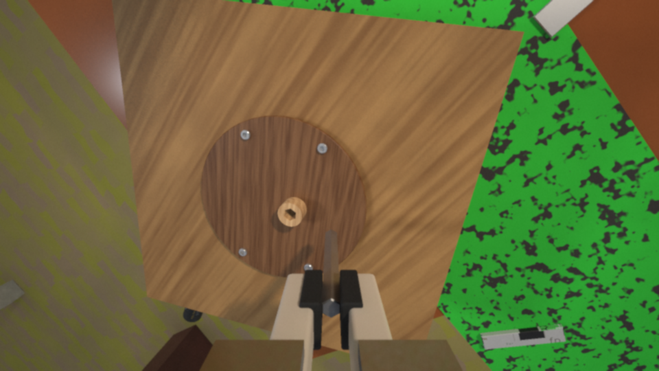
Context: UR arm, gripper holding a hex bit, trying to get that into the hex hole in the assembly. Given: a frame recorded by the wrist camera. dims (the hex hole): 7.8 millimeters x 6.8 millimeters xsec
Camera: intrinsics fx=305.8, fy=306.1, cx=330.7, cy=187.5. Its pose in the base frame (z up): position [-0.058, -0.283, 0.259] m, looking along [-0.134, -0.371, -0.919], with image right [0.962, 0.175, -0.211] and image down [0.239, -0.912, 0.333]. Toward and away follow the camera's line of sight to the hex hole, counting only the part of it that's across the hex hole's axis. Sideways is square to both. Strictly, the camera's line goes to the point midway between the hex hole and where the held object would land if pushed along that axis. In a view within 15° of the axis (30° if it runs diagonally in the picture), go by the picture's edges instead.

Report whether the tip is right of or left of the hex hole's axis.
right
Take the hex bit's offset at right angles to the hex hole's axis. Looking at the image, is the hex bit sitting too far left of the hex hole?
No
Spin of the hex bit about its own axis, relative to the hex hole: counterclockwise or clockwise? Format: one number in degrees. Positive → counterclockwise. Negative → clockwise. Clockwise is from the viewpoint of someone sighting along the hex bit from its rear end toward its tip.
8
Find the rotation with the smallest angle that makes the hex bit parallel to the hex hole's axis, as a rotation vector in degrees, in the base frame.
[10, -10, 0]
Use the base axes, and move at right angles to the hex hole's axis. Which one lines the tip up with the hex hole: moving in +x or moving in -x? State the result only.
-x
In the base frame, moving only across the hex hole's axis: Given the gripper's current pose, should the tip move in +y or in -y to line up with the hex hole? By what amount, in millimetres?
-y, 1.5 mm
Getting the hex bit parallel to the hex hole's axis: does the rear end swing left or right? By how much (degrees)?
left, 7 deg
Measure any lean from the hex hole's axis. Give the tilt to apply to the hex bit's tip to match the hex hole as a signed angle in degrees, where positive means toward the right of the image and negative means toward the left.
+7°
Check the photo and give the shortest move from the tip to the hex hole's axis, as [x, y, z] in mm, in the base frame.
[-27.9, -1.5, 0.0]
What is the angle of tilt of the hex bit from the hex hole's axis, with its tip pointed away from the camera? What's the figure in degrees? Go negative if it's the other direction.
13
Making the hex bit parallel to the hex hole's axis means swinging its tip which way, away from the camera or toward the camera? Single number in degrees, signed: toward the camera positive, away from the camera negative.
13
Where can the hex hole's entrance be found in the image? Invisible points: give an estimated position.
(289, 214)
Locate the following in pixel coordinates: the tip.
(331, 235)
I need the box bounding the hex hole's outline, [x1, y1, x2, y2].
[284, 209, 295, 220]
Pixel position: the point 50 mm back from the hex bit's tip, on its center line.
(331, 282)
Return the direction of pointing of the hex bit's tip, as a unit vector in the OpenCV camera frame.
[0.00, -0.21, 0.98]
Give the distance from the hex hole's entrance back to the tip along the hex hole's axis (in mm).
12.8 mm
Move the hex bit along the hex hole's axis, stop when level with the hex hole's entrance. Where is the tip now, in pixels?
(335, 224)
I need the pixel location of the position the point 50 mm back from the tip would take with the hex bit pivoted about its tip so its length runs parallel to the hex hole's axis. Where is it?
(304, 296)
